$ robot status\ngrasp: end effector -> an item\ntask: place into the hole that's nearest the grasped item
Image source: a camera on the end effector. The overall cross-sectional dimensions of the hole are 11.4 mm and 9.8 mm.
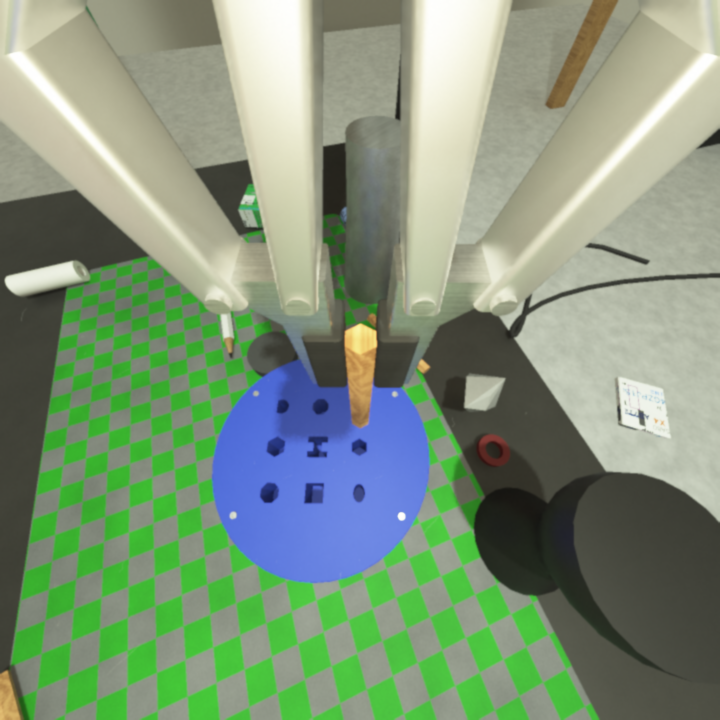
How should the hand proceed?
Move the item 1 mm left and 4 mm down in the image. Then push it straight in.
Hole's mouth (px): (359, 447)
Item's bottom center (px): (360, 419)
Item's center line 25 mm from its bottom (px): (360, 403)
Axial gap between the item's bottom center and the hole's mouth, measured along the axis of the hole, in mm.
Unclear when looking along the axis: roughly 44 to 65 mm. A look from the side would help.
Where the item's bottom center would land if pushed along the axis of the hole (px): (360, 441)
